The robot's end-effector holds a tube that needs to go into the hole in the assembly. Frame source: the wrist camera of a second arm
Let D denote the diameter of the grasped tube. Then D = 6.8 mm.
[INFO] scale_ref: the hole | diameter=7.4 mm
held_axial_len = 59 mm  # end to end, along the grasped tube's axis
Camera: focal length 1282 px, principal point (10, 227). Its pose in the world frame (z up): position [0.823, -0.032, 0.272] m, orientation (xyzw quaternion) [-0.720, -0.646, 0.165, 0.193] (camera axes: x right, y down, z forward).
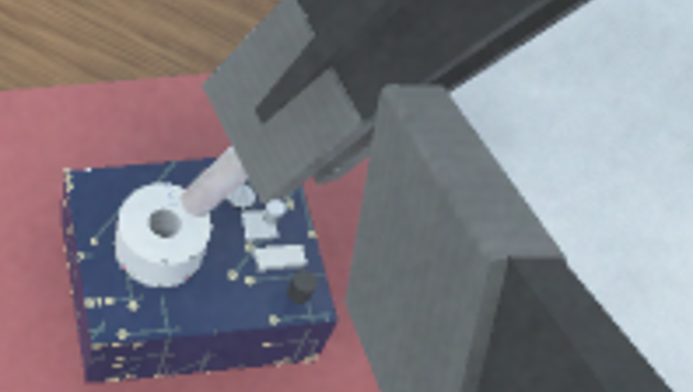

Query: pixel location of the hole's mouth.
(164, 223)

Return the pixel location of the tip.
(195, 202)

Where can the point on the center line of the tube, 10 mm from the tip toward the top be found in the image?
(218, 181)

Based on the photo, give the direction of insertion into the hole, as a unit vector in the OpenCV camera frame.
[-0.01, 0.49, 0.87]

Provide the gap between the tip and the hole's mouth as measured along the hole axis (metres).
0.022 m

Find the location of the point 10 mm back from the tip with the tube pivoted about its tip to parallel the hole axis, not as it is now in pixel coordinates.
(202, 176)

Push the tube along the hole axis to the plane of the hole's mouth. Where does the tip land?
(182, 251)

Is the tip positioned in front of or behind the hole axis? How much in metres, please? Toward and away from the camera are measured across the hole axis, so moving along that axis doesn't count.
in front, 0.006 m

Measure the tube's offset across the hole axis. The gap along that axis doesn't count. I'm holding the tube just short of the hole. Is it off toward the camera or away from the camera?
It's off toward the camera.

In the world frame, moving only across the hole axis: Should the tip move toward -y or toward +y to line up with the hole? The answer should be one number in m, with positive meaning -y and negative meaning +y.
0.003

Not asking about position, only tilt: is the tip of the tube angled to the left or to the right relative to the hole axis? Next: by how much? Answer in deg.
left, 19°

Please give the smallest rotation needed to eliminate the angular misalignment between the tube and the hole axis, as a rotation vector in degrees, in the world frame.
[18, -7, 0]

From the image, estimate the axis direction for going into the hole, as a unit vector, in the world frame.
[0.00, 0.00, -1.00]

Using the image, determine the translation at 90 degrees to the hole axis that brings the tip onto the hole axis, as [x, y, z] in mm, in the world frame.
[-7.6, -2.6, 0.0]
